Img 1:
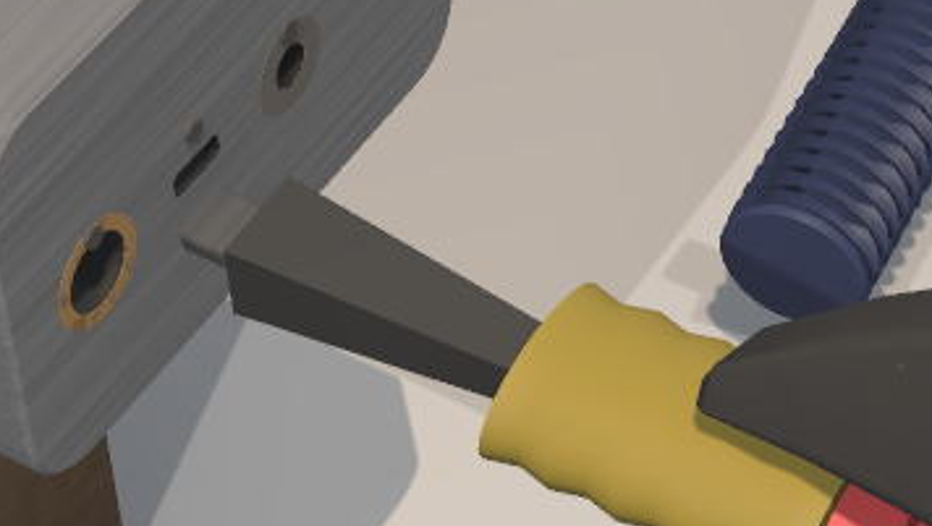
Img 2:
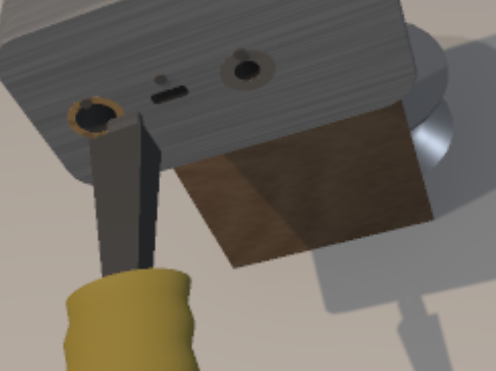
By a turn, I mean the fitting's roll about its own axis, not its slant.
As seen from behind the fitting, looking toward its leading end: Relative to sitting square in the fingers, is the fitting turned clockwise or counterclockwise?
counterclockwise
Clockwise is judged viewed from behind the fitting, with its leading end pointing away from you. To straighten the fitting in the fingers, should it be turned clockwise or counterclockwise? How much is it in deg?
26 deg clockwise
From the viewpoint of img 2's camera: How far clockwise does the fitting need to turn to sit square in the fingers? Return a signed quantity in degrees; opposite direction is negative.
26
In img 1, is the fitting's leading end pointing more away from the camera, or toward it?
away
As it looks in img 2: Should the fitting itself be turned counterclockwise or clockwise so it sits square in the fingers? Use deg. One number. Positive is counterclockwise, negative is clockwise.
-26
